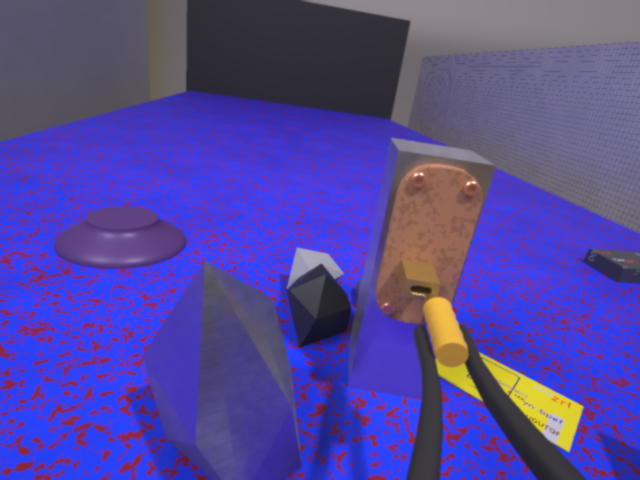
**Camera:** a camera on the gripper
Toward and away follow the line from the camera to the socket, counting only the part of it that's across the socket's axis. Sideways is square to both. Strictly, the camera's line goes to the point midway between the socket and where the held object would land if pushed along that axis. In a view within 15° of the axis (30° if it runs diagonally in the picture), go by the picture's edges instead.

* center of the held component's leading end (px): (433, 298)
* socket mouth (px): (421, 290)
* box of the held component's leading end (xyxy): [423, 293, 443, 303]
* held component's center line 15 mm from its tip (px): (442, 324)
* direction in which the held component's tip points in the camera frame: [0.08, -0.40, 0.91]
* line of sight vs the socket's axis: 30 deg
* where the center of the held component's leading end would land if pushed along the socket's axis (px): (433, 298)
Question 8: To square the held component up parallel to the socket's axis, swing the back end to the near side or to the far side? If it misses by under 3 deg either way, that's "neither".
neither
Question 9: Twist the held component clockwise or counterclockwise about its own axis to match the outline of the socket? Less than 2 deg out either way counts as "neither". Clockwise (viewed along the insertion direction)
counterclockwise
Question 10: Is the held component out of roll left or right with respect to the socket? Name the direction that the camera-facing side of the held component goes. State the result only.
right
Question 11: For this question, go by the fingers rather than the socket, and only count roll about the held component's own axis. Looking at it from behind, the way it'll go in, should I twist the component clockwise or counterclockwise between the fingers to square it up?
counterclockwise
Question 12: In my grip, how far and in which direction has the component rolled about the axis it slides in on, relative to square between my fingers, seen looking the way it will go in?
21° clockwise
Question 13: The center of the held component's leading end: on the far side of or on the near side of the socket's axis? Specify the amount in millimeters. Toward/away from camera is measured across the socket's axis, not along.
far side, 4.2 mm
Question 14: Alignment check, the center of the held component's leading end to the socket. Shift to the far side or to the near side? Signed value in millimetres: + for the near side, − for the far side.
4.2
